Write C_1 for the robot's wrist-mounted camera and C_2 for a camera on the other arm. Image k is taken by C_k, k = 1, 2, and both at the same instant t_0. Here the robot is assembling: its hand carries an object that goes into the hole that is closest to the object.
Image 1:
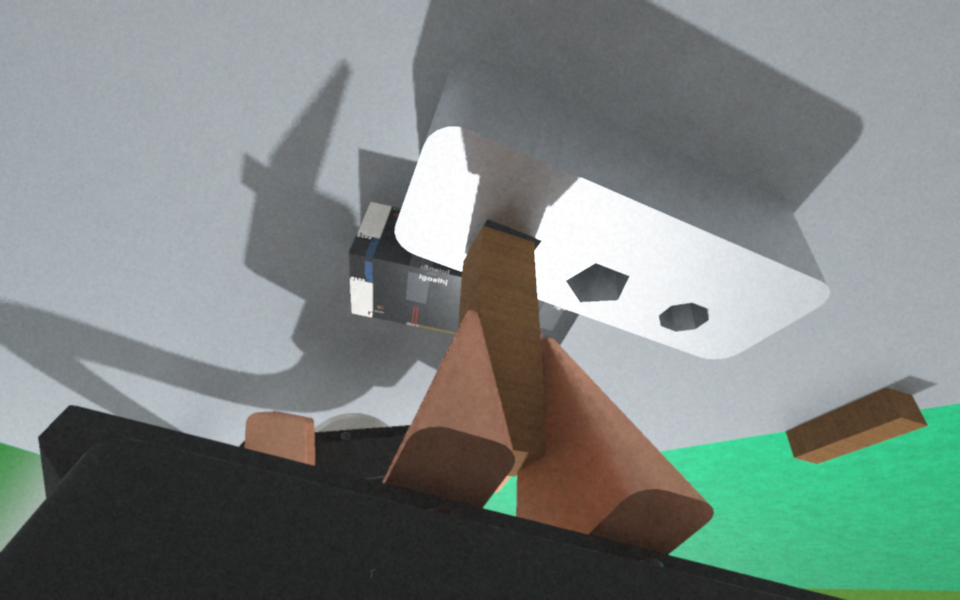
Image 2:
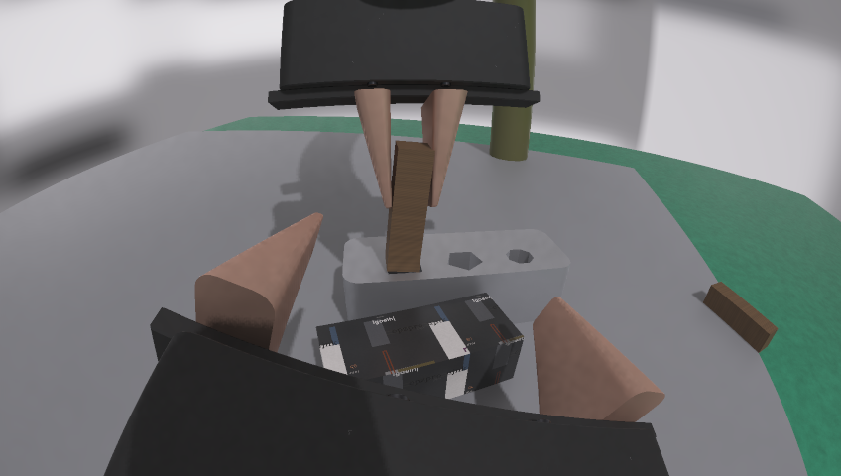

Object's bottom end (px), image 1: (497, 252)
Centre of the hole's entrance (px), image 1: (502, 249)
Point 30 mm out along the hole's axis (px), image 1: (492, 329)
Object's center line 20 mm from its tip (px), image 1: (497, 305)
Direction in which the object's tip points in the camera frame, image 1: [0.04, -0.79, 0.61]
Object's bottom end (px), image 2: (401, 263)
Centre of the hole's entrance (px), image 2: (403, 263)
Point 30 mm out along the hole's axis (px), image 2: (403, 211)
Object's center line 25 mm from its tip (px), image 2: (406, 220)
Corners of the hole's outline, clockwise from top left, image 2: (385, 256), (417, 254), (422, 271), (388, 274)
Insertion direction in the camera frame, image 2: [-0.02, 0.88, 0.47]
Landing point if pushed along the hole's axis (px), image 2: (401, 264)
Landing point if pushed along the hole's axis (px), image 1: (497, 249)
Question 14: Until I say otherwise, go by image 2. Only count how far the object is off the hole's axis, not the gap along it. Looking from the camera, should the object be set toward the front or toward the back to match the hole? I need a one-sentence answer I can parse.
It should be set toward the back.
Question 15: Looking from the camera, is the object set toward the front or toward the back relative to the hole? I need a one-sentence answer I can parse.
It is set toward the front.
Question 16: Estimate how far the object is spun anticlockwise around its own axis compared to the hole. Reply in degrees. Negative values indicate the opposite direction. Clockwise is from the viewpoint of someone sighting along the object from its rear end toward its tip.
-0.6
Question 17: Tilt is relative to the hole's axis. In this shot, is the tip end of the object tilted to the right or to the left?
It's tilted to the left.
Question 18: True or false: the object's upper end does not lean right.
false
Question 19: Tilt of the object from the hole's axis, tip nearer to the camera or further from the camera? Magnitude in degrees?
1.0° nearer
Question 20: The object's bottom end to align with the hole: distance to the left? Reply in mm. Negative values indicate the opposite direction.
-1.2
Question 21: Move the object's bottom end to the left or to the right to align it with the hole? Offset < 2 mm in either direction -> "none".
none
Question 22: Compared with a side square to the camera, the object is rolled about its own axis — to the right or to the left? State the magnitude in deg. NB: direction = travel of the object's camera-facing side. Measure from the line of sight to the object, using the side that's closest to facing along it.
8.5° right
